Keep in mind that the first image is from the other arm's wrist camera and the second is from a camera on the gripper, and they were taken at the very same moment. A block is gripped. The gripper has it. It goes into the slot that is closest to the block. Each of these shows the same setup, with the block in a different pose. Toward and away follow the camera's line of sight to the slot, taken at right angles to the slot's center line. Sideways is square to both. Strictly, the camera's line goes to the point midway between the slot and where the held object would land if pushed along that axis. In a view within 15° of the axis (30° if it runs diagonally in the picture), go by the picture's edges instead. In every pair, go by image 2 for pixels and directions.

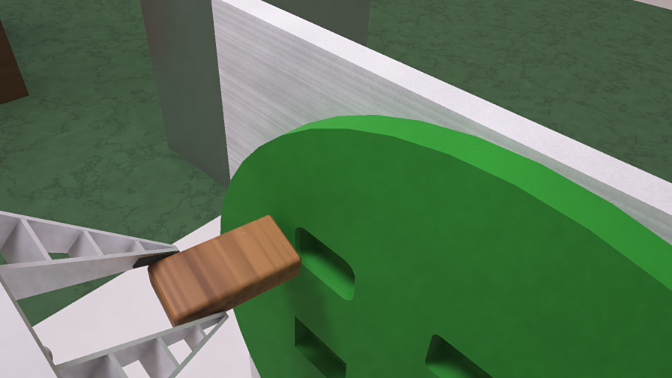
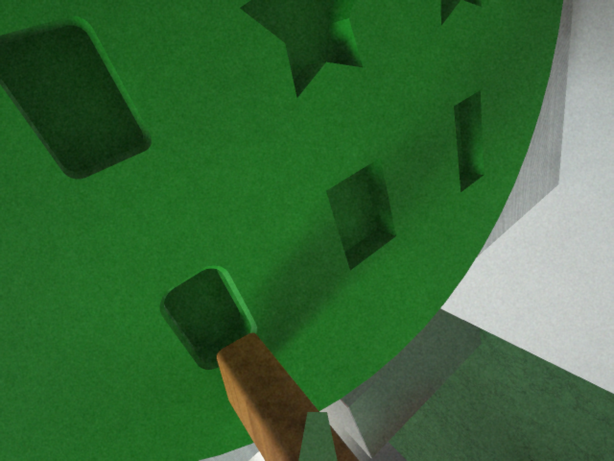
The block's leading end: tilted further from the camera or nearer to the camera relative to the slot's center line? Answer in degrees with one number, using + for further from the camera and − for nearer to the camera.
-9
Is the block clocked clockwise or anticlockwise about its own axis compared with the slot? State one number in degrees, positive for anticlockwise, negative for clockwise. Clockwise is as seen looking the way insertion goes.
-11
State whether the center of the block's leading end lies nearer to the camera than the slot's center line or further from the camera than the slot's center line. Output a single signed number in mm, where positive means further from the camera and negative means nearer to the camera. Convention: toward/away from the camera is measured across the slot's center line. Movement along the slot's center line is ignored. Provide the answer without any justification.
+18
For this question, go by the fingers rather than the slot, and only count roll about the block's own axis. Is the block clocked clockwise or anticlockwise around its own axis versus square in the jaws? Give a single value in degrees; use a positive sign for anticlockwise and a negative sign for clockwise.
+9
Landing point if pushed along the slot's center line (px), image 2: [235, 358]
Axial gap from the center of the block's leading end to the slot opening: 5 mm

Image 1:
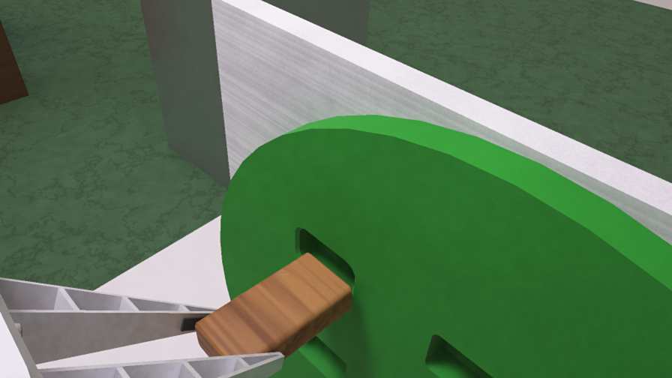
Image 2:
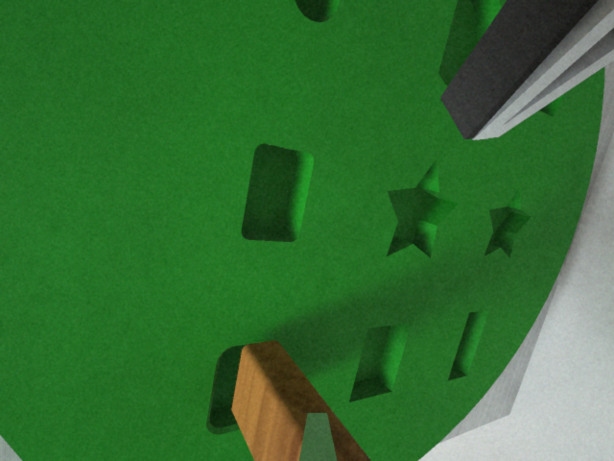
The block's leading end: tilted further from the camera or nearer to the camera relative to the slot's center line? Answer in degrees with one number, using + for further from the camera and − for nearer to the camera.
-1
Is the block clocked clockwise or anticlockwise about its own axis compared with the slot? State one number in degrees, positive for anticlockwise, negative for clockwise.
+1
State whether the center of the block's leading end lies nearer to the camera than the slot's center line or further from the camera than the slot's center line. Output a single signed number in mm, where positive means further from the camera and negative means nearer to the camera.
-4
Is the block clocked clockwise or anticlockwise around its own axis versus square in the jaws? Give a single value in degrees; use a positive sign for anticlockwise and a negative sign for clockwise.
-14
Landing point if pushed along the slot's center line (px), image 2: [252, 370]
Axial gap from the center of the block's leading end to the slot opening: 3 mm
